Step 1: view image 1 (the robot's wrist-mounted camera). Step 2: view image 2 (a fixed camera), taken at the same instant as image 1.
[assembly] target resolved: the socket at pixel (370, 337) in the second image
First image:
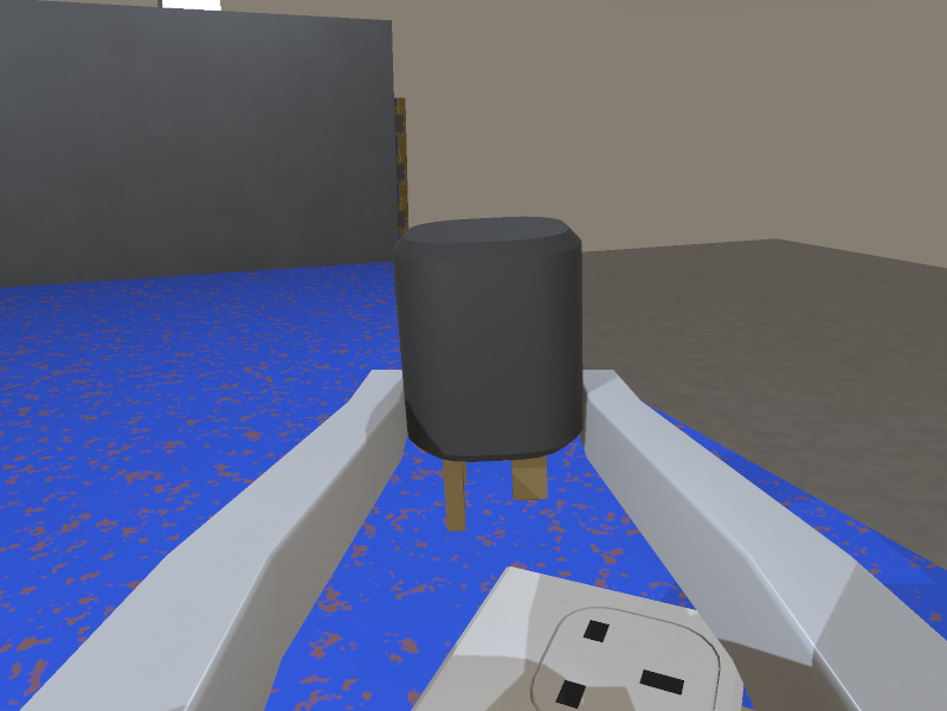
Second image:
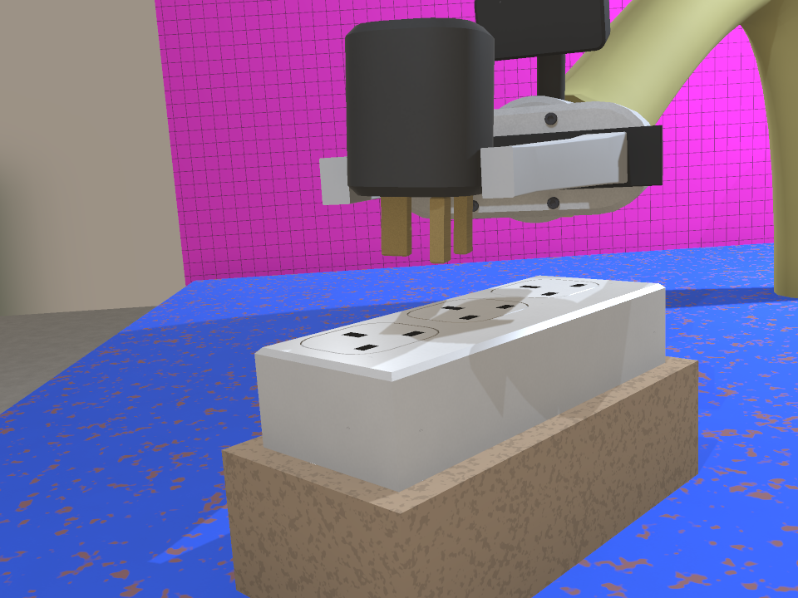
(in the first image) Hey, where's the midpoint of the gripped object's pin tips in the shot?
x=498, y=498
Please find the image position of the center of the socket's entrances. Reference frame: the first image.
x=627, y=672
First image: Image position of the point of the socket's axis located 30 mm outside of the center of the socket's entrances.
x=635, y=551
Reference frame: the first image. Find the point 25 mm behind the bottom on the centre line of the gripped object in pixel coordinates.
x=493, y=399
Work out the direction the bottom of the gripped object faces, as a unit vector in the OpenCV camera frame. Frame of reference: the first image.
[0.05, 0.95, 0.31]
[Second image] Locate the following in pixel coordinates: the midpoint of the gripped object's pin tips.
x=420, y=256
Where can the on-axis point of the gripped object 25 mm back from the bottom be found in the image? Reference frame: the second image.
x=420, y=169
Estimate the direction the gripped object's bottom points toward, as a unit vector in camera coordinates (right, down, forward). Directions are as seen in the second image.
[0.01, 0.98, 0.17]
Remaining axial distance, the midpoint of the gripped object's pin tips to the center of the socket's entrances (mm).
30 mm
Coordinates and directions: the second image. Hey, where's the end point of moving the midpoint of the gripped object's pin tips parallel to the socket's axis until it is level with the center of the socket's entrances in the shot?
x=426, y=356
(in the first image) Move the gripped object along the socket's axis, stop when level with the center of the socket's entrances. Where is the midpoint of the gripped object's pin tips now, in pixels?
x=496, y=607
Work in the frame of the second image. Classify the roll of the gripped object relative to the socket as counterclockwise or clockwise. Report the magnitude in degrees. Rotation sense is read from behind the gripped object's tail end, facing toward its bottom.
23° counterclockwise
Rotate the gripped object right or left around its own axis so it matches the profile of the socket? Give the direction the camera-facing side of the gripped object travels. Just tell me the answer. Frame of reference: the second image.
Left
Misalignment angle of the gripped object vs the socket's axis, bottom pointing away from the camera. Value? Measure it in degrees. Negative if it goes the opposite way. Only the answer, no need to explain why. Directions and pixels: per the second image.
0
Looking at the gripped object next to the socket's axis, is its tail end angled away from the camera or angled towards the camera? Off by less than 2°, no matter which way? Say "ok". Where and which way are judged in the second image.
ok
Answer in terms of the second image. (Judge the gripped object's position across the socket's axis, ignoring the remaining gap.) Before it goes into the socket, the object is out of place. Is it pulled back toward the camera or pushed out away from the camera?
Pulled back
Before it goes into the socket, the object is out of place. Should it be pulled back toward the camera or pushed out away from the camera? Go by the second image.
Pushed out
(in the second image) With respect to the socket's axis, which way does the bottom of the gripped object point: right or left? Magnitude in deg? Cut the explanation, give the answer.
3° left
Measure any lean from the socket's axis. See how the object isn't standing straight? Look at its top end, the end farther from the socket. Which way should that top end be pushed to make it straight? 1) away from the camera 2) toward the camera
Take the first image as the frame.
1
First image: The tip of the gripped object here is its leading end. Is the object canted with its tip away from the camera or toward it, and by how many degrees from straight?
Tip away from the camera, 2°
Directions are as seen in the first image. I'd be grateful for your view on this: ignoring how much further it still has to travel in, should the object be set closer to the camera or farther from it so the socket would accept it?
closer
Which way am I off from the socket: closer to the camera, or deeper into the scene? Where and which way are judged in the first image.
Deeper into the scene.
